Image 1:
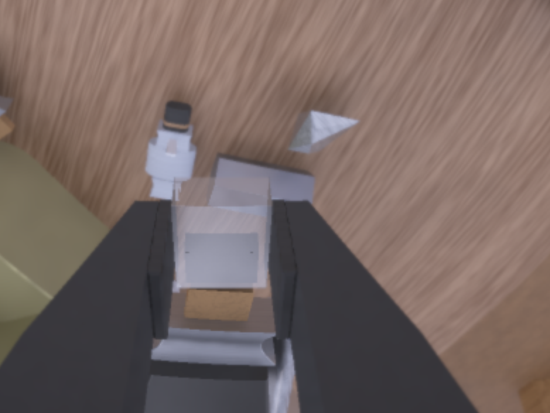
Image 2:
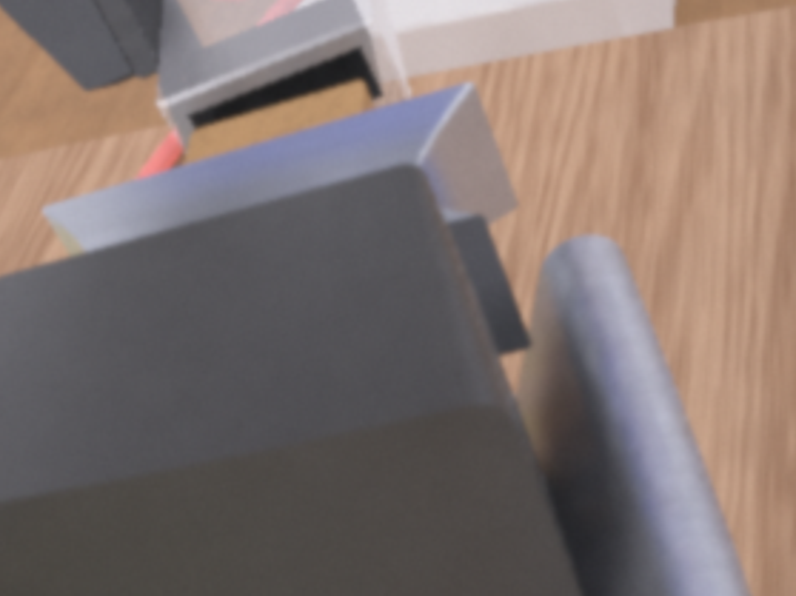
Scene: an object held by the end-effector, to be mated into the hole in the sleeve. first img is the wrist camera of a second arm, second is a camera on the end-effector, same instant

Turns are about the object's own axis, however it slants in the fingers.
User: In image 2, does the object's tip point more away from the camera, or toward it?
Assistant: Away
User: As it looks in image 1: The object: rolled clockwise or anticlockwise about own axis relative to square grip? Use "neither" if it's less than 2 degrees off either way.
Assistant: Clockwise
